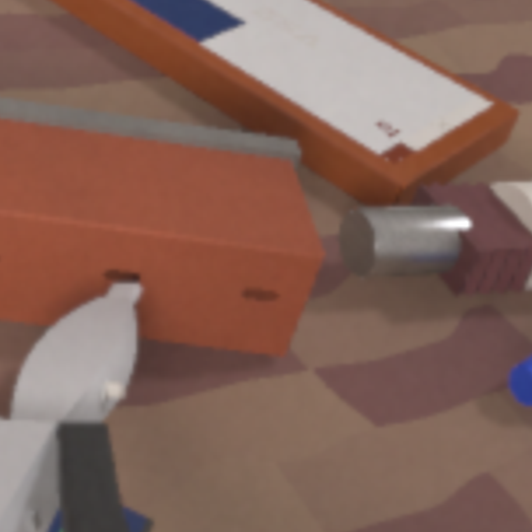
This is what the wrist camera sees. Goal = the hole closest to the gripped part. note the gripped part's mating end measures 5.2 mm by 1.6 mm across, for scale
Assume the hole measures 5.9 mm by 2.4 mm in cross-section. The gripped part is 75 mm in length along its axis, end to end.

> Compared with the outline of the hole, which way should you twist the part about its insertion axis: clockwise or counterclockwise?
Twist it clockwise.

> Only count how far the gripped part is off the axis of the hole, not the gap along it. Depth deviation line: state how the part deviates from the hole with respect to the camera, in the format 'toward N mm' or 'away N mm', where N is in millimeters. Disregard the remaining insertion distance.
toward 2.1 mm

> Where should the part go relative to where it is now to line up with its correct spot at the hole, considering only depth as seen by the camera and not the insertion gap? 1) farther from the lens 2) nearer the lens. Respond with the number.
1

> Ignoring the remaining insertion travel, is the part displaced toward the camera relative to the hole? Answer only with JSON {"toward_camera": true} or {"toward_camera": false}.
{"toward_camera": true}

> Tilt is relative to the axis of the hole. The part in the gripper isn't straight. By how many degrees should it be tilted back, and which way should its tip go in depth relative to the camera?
9°, tip toward the camera

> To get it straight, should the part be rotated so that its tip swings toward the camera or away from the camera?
Toward the camera

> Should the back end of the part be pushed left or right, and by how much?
Right, 25°
